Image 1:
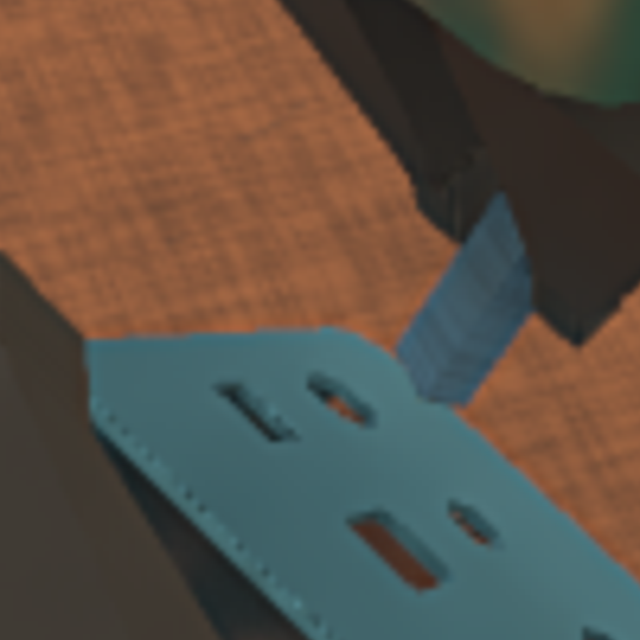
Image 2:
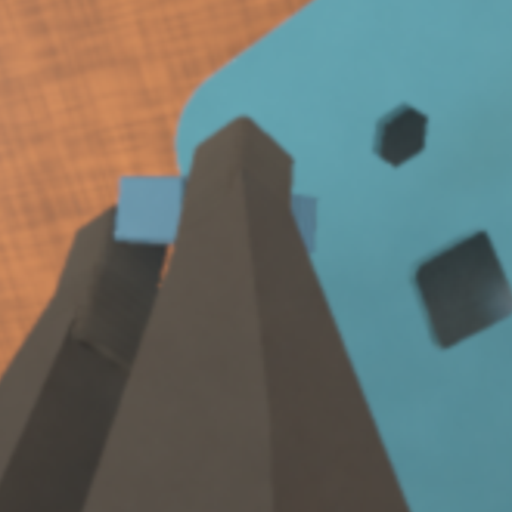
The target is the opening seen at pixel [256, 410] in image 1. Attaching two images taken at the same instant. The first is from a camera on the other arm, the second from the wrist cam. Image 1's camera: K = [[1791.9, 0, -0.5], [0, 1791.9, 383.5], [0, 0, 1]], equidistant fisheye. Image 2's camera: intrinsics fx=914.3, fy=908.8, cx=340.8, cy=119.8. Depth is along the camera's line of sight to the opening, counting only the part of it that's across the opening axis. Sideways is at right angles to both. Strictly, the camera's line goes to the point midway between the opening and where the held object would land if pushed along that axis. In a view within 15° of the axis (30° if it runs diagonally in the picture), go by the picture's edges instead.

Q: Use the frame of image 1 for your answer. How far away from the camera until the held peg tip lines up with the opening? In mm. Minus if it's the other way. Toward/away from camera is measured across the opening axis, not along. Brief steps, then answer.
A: Image 1: tip at [427, 380], opening at [256, 410]
Image 2: tip at [286, 224], opening at [310, 369]
Let g be the gap along the axis, d the offset away from image 1's camera, and s the offset to the right in image 1
s ≈ 15.8 mm
In image 1 it looks 16.8 mm out along the axis: 0.94 g + 0.35 d - 0.01 s = 16.8
In image 2 it looks -18.7 mm across the axis (down is positive): -0.65 d - 0.76 s = -18.7
Solving: g = 14.2 mm, d = 10.3 mm
So: -10.3
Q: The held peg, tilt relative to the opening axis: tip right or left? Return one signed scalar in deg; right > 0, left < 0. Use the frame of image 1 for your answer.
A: +3
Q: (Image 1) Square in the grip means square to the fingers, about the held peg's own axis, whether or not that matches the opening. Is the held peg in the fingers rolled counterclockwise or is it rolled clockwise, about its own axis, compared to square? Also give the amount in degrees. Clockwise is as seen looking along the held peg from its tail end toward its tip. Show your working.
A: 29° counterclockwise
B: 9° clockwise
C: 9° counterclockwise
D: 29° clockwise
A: Across its tip, its midline runs from [408, 376] to [446, 384]
Square in the fingers, that would run from [415, 385] to [439, 376]
So it's rolled about 29° clockwise
So: D
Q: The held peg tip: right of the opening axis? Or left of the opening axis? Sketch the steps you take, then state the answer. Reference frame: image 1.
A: Tip at [427, 380], opening at [256, 410]
Gap along the axis ≈ 14.3 mm
Pushed straight in, it lands at [366, 460]
Its miss has a component of 118.0 px right
Scale that way ≈ 7.46 px/mm
Offset = 118.0 / 7.46 = 15.8 mm
So: right
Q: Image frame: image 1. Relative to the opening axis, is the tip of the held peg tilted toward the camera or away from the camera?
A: away
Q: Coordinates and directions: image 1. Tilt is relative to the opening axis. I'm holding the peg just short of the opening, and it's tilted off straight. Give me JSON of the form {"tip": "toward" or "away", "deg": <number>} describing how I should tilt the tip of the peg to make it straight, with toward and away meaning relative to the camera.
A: {"tip": "toward", "deg": 10}
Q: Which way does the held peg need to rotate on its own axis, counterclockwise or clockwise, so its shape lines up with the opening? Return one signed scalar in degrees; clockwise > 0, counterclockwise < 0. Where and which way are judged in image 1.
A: -29
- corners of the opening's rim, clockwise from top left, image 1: [213, 384], [243, 381], [299, 435], [270, 439]
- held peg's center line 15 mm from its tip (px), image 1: [485, 295]
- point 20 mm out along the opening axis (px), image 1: [343, 291]
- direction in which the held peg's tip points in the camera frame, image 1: [-0.39, 0.73, 0.56]
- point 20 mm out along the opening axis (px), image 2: [219, 353]
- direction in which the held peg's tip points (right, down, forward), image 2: [0.50, 0.17, 0.85]
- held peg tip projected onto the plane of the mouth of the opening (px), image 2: [344, 245]
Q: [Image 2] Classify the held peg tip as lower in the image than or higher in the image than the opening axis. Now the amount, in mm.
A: 18.9 mm higher
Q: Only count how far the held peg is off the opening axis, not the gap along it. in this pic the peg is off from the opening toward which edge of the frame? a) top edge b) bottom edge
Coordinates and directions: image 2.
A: a
